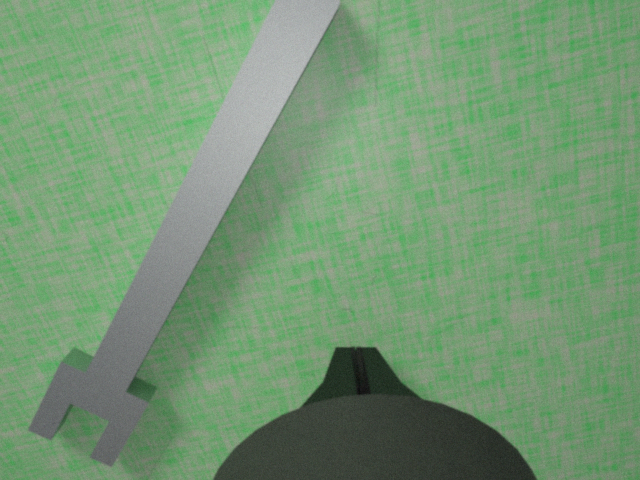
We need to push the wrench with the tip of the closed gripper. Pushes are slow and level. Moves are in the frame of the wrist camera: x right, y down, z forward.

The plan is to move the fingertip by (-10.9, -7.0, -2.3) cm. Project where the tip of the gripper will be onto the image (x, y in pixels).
(10, 163)

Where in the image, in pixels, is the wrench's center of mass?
(166, 271)

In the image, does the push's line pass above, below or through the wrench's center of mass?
Above it

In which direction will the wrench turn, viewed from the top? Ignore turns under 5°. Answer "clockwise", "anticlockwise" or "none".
anticlockwise

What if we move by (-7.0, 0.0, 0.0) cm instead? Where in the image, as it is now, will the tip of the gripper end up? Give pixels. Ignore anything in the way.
(162, 367)

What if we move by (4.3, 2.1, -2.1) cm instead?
(495, 452)
